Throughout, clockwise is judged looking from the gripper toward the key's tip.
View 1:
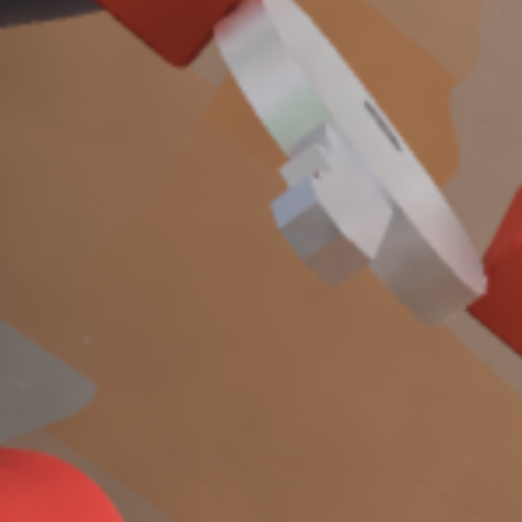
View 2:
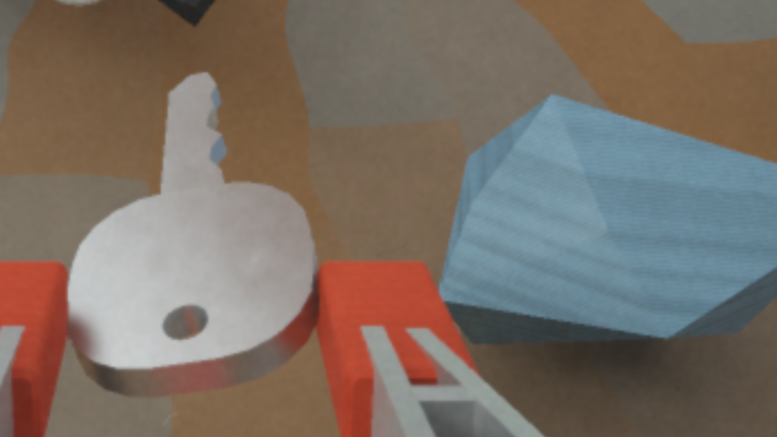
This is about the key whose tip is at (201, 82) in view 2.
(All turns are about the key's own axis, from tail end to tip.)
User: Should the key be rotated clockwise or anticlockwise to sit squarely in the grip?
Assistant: Clockwise

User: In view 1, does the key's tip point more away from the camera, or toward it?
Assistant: Toward
